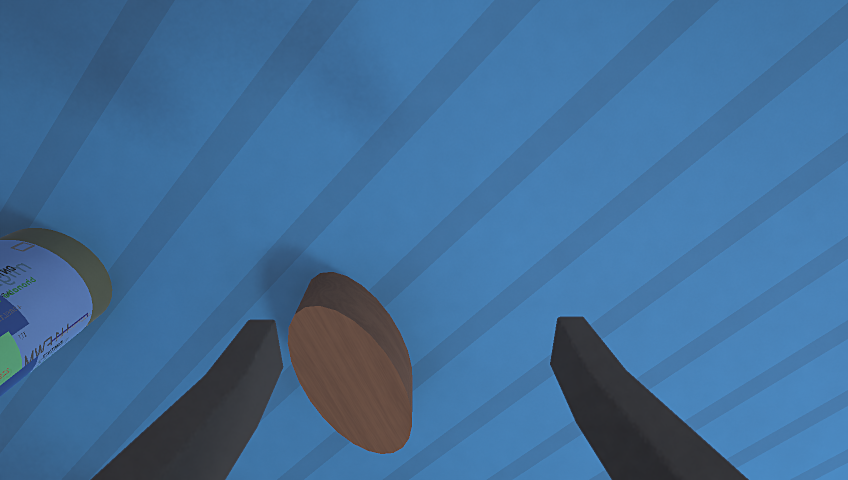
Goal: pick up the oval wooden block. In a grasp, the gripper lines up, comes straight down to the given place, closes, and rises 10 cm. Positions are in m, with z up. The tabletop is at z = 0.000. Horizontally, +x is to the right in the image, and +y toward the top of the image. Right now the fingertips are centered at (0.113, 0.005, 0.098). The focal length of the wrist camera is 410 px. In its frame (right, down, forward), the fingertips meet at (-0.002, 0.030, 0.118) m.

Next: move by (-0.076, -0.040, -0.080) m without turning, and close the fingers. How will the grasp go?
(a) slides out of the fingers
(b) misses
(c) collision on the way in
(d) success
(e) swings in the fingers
c
